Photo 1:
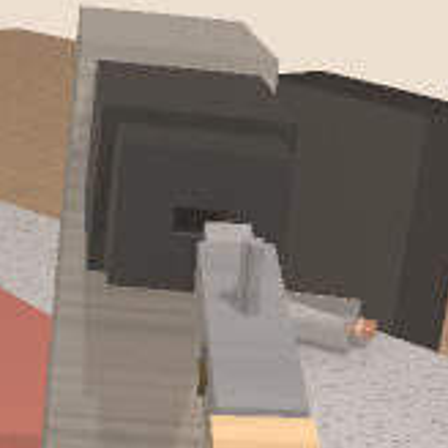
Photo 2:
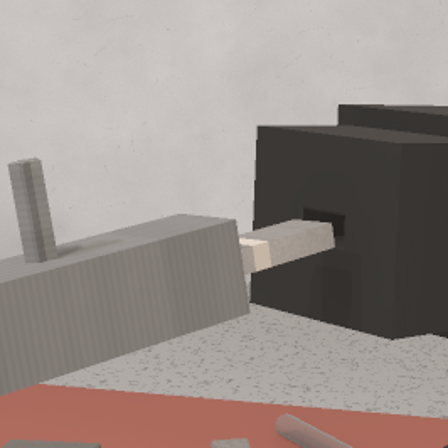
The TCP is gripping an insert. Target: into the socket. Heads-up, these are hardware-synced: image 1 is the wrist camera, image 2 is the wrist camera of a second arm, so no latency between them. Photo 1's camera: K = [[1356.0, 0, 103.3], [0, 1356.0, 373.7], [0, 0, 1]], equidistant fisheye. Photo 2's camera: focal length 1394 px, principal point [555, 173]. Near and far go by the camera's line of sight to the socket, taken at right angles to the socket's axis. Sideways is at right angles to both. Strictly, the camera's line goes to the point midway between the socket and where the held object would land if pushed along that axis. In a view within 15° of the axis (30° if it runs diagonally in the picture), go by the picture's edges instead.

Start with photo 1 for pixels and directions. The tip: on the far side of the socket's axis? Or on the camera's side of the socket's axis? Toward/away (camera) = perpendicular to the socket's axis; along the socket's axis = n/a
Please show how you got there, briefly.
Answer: Photo 1: tip at [226, 231], socket at [200, 222]
Photo 2: tip at [315, 232], socket at [321, 227]
Let g be the gap along the axis, d the offset away from photo 1's camera, and s the offset to the right in photo 1
s ≈ 2.4 mm
In photo 1 it looks 1.8 mm out along the axis: 0.29 g + 0.96 d - 0.03 s = 1.8
In photo 2 it looks 0.5 mm out along the axis: 0.77 g - 0.18 d - 0.61 s = 0.5
Solving: g = 2.8 mm, d = 1.1 mm
Final answer: Far side

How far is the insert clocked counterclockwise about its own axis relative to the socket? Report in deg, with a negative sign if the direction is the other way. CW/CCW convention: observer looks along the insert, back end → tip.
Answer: 4

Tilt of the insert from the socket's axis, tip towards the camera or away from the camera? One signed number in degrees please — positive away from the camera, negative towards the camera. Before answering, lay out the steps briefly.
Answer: Tip at [226, 231]
30 mm back along its center line: [248, 374]
If it were straight, that would be at [262, 322]
The difference has a component of 46.7 px away from the camera
At about 10.06 px/mm, that's 46.7 / 10.06 = 4.6 mm
Its back end leans asin(4.6 / 30) = 9° that way, so its tip points towards the camera
Final answer: -9

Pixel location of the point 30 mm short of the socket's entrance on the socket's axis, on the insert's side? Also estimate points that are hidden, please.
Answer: [229, 310]

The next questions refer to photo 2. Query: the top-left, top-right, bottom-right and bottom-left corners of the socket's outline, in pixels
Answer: [301, 208], [343, 216], [341, 247], [299, 239]

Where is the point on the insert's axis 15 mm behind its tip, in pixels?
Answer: [165, 276]

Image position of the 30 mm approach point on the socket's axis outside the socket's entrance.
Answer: [0, 249]

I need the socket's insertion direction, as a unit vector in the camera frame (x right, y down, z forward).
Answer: [0.65, -0.02, 0.76]

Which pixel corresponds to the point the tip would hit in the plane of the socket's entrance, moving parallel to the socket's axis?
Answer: [340, 231]

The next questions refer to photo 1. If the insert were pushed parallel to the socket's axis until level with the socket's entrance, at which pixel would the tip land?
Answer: [224, 224]
